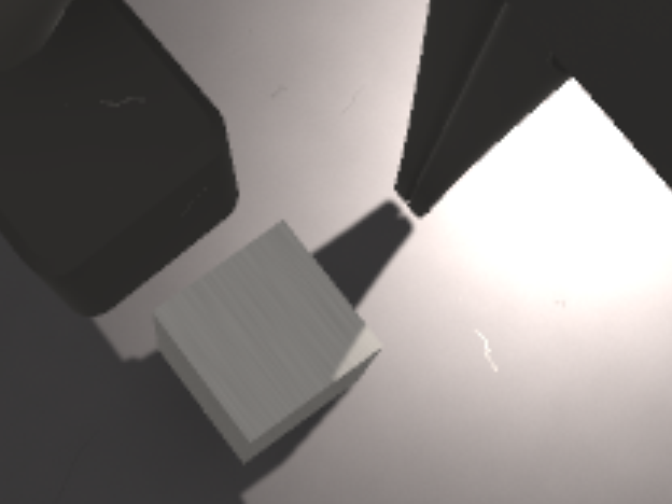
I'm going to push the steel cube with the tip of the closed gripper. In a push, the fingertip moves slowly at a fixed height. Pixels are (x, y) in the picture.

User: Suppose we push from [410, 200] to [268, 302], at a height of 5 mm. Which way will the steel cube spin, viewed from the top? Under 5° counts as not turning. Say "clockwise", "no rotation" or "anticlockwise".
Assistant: anticlockwise
